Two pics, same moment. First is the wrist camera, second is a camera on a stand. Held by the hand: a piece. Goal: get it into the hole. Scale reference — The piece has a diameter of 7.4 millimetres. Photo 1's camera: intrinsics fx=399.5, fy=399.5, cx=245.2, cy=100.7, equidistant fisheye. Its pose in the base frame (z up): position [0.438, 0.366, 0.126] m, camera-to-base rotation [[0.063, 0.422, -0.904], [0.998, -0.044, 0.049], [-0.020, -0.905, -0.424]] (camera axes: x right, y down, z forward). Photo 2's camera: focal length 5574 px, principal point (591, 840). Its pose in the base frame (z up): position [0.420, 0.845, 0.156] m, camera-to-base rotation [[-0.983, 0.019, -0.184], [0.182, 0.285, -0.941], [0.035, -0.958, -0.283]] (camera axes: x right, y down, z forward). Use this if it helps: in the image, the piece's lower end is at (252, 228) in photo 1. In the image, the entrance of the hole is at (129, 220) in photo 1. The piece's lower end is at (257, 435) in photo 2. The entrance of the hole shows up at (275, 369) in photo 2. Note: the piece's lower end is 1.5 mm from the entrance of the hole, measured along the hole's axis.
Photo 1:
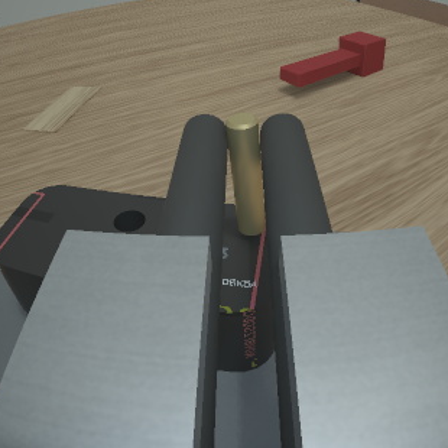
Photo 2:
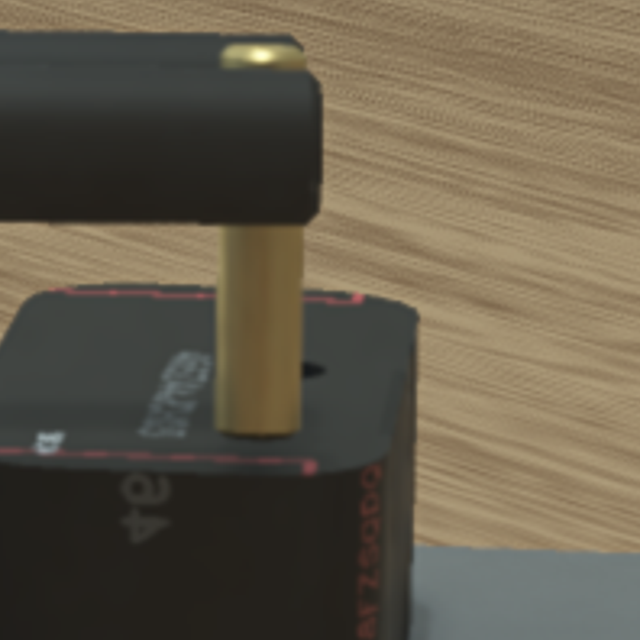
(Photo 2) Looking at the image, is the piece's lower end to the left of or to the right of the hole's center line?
left

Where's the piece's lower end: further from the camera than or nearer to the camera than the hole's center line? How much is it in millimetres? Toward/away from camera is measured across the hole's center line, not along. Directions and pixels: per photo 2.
35.7 mm nearer

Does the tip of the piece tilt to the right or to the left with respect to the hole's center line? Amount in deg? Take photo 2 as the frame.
0 degrees

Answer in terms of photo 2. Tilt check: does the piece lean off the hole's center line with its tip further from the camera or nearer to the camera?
nearer
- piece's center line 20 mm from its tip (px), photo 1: (246, 168)
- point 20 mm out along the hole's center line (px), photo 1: (116, 164)
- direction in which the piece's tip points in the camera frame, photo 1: [0.08, 0.90, 0.42]
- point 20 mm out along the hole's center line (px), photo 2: (279, 157)
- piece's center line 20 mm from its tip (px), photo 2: (261, 206)
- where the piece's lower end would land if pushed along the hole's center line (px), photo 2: (257, 452)
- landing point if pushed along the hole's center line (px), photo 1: (252, 232)

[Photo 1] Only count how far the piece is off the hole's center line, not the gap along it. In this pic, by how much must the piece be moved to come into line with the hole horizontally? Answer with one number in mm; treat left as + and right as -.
+33.9 mm
